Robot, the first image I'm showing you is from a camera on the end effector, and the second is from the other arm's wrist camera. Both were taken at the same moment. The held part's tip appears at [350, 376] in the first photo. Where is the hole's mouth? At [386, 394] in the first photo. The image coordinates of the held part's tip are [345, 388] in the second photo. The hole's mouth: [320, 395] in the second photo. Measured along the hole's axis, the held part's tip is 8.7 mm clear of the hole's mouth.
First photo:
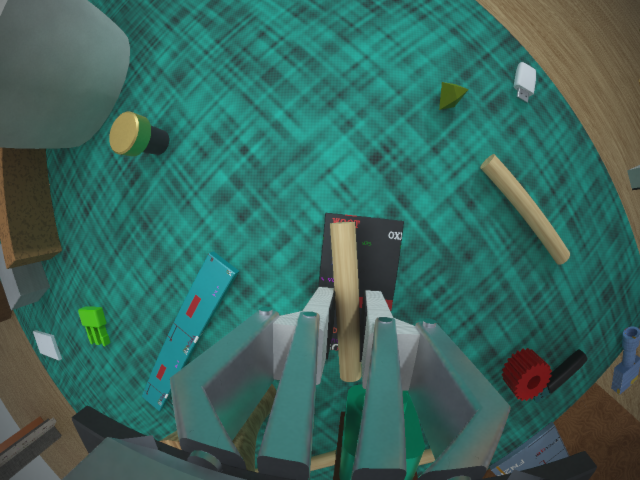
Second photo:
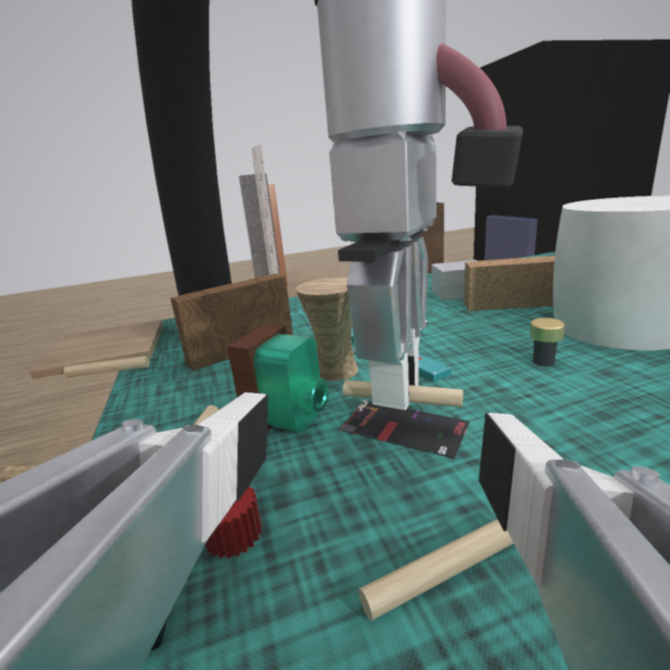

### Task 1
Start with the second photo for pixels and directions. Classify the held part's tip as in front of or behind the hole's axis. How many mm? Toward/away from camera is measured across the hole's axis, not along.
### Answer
behind, 18.3 mm

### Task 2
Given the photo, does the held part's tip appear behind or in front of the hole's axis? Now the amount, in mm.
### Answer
behind, 18.3 mm

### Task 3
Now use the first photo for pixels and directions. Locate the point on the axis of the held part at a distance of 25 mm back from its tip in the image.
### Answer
[348, 333]

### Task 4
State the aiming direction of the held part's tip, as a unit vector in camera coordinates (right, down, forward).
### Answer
[0.08, 0.99, 0.11]

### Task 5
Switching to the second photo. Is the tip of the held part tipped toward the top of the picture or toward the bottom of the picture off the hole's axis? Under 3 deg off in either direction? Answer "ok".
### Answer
down

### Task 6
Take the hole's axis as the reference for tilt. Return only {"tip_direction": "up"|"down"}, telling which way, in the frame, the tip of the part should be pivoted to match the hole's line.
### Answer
{"tip_direction": "up"}

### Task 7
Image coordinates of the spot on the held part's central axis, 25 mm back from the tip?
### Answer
[380, 391]

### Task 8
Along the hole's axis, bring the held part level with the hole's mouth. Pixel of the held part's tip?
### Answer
[334, 386]

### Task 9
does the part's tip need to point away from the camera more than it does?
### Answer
yes

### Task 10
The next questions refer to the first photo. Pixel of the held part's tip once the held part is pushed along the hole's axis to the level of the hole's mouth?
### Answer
[349, 389]
